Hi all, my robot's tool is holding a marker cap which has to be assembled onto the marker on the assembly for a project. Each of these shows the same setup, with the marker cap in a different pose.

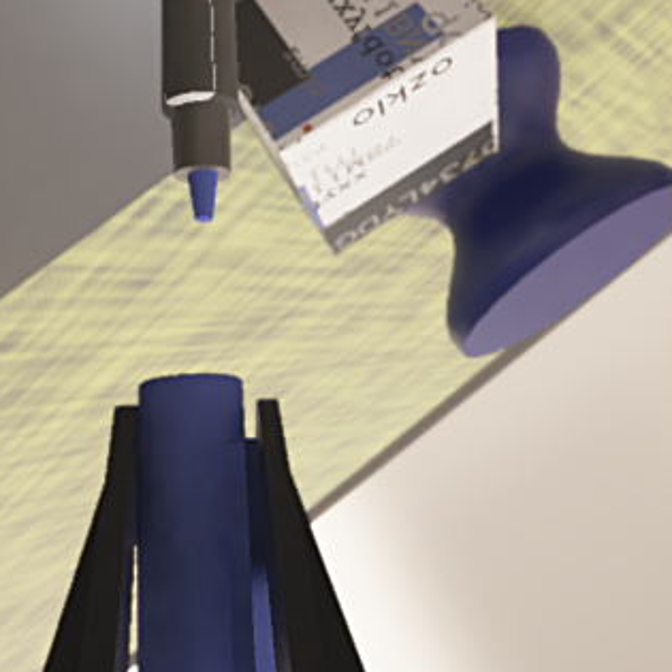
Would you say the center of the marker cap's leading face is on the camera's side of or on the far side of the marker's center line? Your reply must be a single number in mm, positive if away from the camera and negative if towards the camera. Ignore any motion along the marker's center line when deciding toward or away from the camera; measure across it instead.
-3.5
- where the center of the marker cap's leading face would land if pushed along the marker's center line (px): [187, 211]

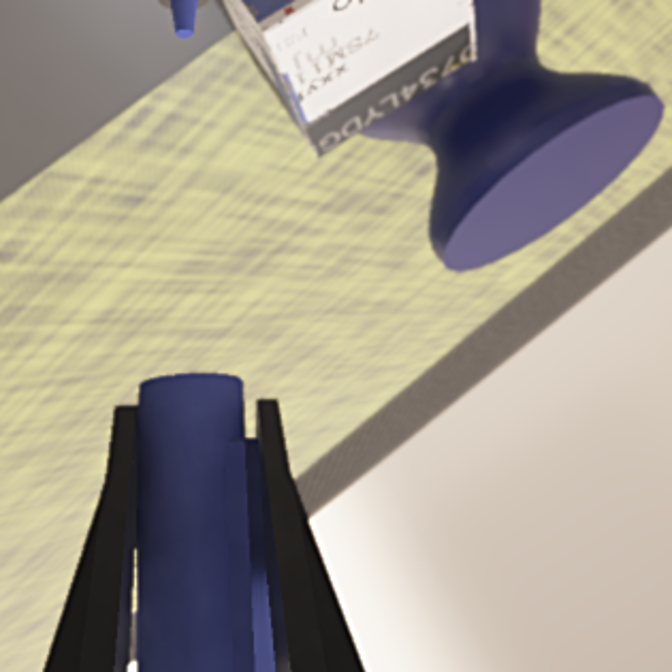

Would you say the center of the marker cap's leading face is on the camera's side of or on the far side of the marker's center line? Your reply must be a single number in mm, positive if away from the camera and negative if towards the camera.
0.0
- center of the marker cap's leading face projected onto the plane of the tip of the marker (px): [184, 33]
